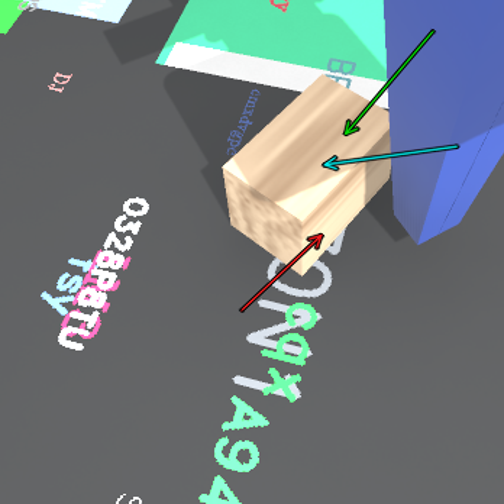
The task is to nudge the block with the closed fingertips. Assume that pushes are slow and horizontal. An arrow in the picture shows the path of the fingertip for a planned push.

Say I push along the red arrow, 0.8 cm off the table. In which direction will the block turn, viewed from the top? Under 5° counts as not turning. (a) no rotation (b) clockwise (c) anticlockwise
c
